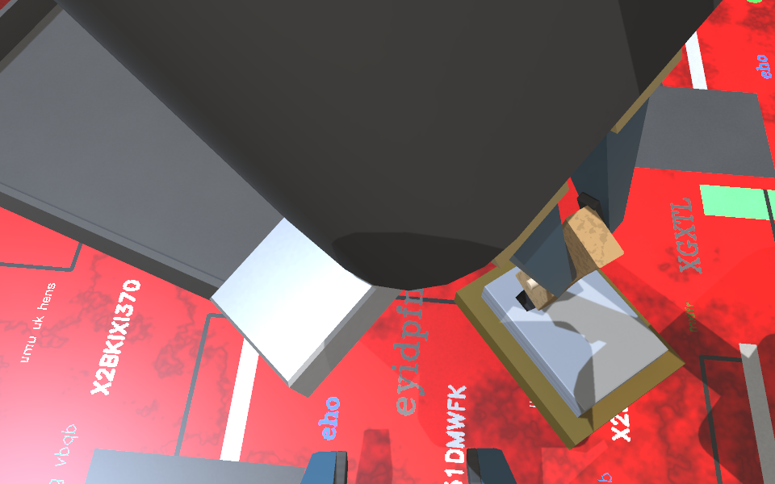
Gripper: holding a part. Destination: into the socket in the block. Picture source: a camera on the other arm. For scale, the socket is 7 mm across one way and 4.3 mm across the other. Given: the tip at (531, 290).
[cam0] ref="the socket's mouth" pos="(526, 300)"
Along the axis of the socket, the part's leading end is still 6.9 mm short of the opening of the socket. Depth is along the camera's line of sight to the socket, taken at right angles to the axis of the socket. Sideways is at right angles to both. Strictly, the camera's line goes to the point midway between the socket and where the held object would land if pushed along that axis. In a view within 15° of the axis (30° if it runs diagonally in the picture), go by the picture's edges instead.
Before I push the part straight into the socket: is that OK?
Not yet. Swing the part's rear end 6 degrees to the left and 13 degrees further from the camera, pivoting on its tip. Roll it 3 degrees anticlockwise, as seen from its rear end. Then slide it straight in.
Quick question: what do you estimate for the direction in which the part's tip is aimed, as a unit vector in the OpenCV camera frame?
[0.00, 0.25, 0.97]
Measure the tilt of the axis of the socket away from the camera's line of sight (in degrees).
27
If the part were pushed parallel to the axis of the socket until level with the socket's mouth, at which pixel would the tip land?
(526, 300)
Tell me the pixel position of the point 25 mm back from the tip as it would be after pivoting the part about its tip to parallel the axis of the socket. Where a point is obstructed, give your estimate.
(550, 250)
